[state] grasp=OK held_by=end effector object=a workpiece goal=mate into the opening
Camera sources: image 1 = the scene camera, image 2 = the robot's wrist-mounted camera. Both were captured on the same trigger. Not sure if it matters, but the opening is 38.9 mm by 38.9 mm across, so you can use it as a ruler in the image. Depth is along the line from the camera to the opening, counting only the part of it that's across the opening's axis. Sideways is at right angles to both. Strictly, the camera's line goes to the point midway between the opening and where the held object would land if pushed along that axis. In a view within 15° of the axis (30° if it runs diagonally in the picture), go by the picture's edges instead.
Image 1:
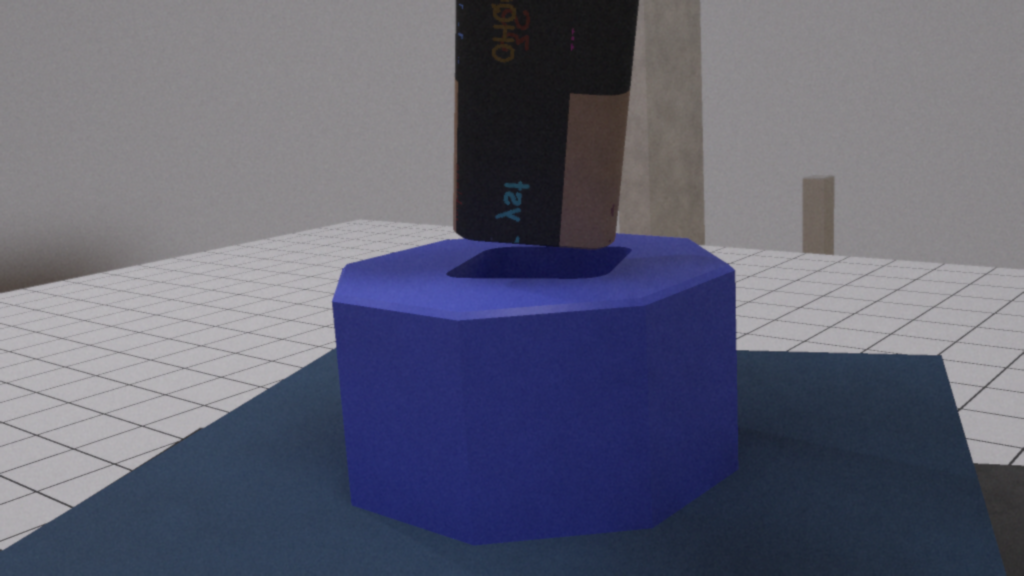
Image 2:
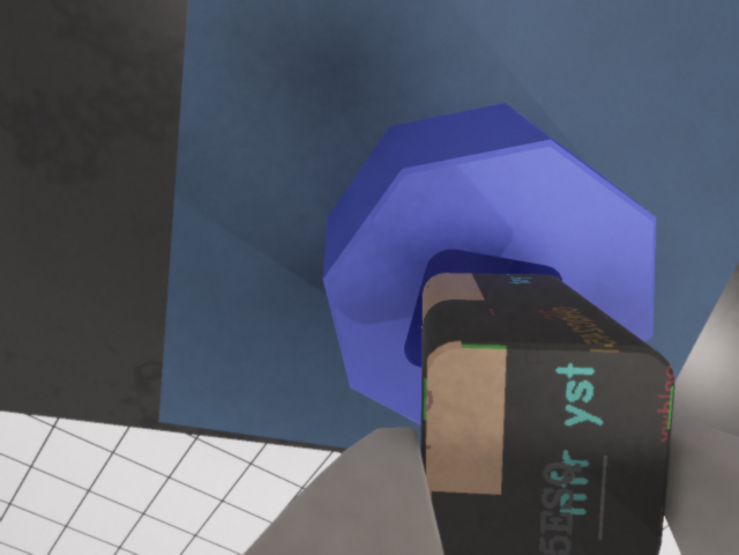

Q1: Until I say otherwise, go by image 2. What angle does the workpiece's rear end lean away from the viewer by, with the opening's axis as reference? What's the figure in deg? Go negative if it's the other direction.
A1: -19
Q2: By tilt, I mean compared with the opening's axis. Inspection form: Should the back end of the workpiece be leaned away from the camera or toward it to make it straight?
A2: The back end should be leaned 19° away from the camera.
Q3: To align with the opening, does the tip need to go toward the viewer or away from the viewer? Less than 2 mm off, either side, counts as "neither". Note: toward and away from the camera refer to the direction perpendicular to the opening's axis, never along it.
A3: neither
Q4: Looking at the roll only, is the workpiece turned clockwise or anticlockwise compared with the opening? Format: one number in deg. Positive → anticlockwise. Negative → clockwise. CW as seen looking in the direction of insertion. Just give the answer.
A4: 12
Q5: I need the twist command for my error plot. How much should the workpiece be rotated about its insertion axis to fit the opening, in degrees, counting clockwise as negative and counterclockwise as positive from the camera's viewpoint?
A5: -12°
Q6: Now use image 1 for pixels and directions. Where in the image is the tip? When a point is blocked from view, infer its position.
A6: [537, 210]
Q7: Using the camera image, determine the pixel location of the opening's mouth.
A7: [541, 261]
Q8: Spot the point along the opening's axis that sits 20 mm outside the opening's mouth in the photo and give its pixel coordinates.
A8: [537, 178]
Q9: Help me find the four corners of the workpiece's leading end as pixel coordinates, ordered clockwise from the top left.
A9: [471, 174], [611, 184], [611, 251], [453, 239]
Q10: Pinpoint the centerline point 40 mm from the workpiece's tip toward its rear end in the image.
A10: [546, 47]
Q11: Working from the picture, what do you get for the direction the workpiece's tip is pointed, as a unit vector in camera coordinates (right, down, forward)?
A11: [-0.04, 0.86, 0.51]
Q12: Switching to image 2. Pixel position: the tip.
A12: [492, 342]
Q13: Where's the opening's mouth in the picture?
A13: [481, 318]
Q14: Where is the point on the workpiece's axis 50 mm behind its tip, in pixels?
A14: [522, 413]
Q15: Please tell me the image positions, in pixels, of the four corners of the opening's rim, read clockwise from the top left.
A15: [432, 244], [569, 269], [524, 383], [399, 364]
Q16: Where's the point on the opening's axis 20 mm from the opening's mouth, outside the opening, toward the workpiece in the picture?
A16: [497, 358]
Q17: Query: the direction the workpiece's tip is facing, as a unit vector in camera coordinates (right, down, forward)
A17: [0.11, -0.16, 0.98]
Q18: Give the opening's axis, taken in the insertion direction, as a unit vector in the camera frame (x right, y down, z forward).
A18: [-0.02, -0.45, 0.89]
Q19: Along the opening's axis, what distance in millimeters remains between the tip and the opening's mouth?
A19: 12 mm
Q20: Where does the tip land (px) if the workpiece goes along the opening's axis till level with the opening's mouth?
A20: [482, 318]
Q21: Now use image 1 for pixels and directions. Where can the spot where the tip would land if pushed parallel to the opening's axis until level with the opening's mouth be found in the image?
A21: [539, 261]
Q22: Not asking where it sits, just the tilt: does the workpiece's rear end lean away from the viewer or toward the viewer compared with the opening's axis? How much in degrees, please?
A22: Toward, 18°
